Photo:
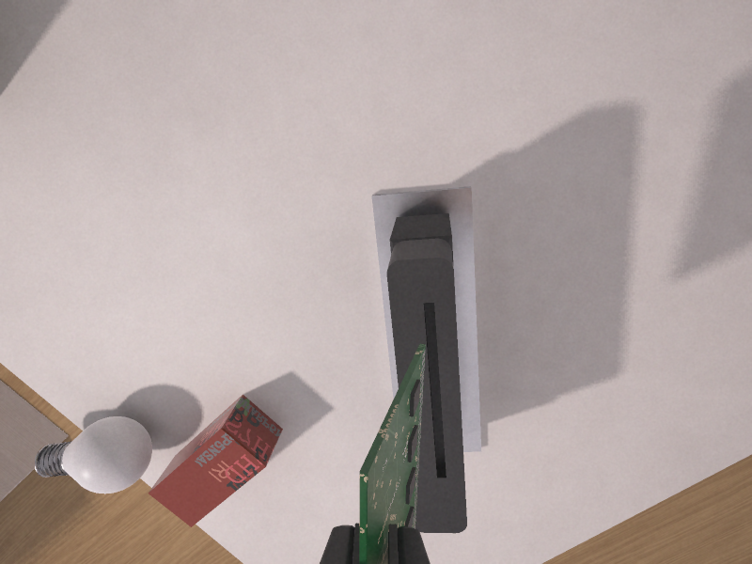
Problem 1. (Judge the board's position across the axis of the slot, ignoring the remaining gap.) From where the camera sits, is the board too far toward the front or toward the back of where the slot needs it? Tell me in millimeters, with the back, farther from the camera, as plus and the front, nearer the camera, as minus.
-0.9 mm
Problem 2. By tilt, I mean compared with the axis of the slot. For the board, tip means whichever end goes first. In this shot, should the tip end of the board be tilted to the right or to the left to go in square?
It should be tilted to the left.
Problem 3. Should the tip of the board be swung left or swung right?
It should be swung left.
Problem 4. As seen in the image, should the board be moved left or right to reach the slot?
Right
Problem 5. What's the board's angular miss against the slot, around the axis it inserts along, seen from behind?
6.9 degrees clockwise
